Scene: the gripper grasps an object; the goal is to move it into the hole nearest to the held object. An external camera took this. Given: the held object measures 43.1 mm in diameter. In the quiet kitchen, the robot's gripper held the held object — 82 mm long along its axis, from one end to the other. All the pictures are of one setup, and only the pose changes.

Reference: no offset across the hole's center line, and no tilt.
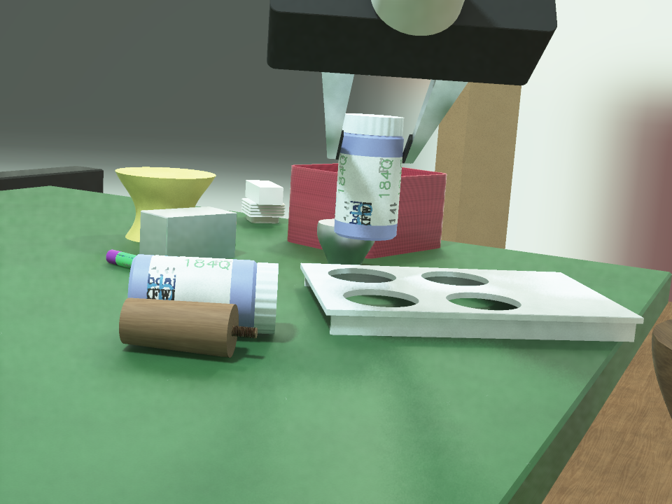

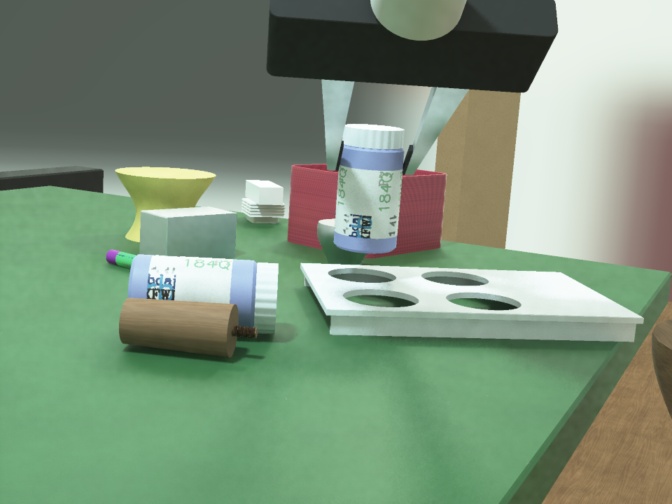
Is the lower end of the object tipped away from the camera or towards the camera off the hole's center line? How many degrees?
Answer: Away, 2 degrees

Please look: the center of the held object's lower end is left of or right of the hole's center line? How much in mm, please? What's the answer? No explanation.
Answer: Right, 0.4 mm

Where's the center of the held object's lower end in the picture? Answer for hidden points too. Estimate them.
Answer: (364, 247)

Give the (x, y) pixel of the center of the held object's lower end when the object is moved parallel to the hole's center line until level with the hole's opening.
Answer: (362, 276)

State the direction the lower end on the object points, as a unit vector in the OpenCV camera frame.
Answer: [-0.07, 0.97, 0.22]

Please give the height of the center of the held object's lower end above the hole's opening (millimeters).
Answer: 20.5 mm

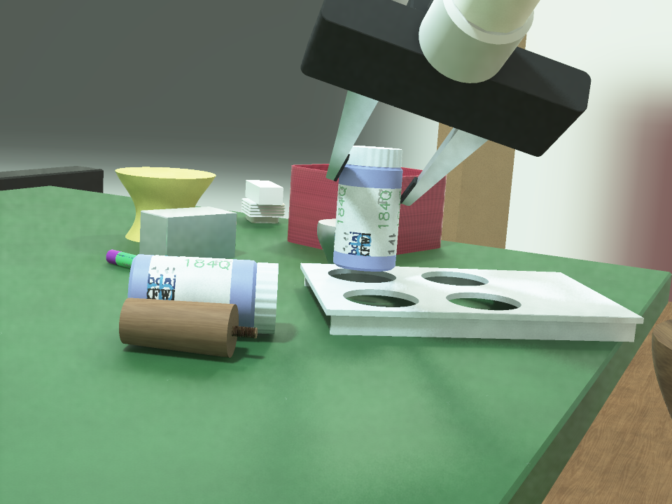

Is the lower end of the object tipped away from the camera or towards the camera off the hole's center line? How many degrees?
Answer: Towards, 2 degrees

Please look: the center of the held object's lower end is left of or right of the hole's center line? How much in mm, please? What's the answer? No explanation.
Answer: Right, 0.8 mm

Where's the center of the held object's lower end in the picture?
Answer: (363, 266)

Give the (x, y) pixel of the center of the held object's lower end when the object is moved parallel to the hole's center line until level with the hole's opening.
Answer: (363, 276)

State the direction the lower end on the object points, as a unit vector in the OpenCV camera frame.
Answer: [-0.07, 0.99, 0.14]

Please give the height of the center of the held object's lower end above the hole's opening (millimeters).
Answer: 6.7 mm

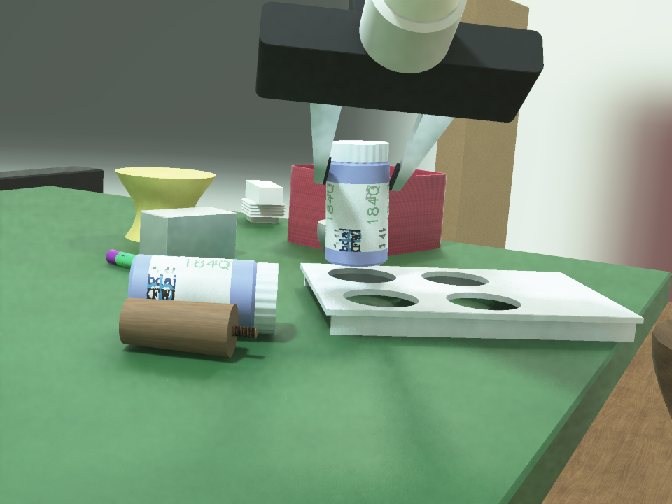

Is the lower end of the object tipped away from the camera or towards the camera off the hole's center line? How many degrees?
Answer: 0 degrees

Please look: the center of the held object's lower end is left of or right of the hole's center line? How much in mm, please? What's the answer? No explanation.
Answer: Left, 4.7 mm

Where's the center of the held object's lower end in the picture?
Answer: (356, 261)

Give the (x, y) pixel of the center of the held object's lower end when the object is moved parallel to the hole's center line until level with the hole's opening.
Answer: (355, 274)

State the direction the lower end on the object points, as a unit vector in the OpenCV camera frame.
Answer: [-0.02, 0.98, 0.18]

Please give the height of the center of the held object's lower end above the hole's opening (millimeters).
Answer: 9.5 mm

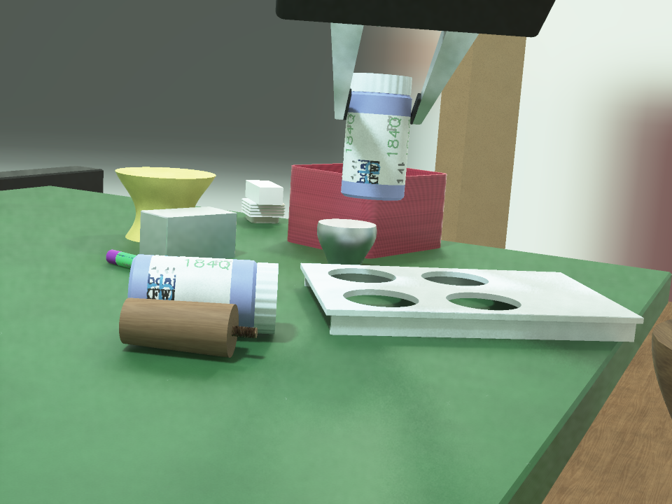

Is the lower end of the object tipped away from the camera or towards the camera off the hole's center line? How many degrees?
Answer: Towards, 2 degrees

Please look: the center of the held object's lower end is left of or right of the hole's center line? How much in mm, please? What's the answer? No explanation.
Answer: Right, 3.0 mm

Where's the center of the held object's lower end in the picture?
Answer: (372, 197)

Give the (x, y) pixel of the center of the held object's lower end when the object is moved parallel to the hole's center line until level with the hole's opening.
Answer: (366, 276)

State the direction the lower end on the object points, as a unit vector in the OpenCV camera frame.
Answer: [-0.07, 0.99, 0.14]

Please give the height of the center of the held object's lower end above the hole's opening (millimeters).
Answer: 54.9 mm

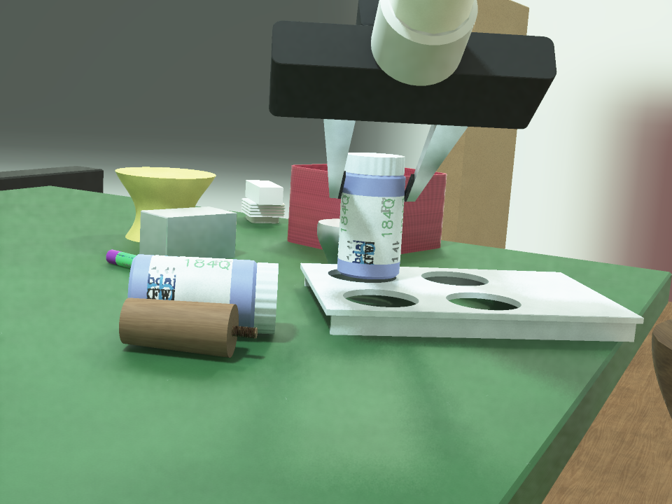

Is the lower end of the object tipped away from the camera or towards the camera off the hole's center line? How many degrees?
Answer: Towards, 1 degree

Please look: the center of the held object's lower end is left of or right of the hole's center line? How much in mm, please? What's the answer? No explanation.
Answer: Right, 4.0 mm

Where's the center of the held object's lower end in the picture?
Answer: (368, 273)

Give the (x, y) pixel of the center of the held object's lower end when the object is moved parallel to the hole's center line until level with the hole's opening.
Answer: (367, 276)

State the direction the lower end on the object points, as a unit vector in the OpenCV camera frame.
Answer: [-0.05, 0.98, 0.17]

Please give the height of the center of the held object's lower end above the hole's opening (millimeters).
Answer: 1.7 mm

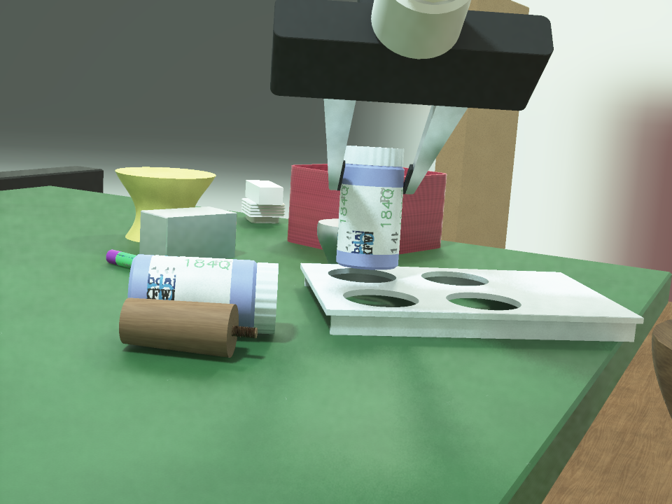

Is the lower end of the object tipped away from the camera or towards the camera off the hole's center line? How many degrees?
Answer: Towards, 4 degrees

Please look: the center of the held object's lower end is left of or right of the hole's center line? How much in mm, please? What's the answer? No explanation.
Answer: Right, 2.9 mm

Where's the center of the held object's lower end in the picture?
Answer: (366, 265)

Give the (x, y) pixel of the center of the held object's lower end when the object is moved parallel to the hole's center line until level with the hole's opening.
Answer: (366, 275)

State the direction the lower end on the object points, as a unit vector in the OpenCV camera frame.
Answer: [-0.06, 0.99, 0.11]

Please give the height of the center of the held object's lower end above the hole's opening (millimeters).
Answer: 6.6 mm

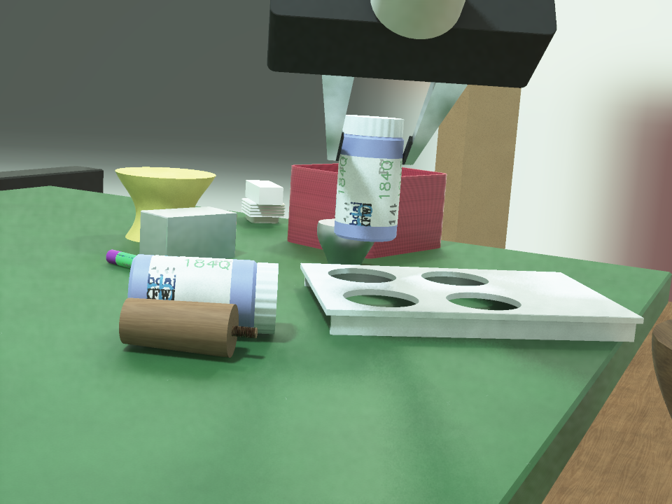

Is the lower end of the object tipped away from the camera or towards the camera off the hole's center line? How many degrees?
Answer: Towards, 1 degree

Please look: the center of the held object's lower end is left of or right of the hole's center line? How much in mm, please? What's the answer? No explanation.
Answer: 0.0 mm

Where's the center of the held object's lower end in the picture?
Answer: (364, 236)

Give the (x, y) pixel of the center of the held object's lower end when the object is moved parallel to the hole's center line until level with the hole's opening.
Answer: (362, 275)

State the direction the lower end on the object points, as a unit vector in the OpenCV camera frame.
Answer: [-0.07, 0.98, 0.17]

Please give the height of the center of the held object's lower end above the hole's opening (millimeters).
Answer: 26.9 mm
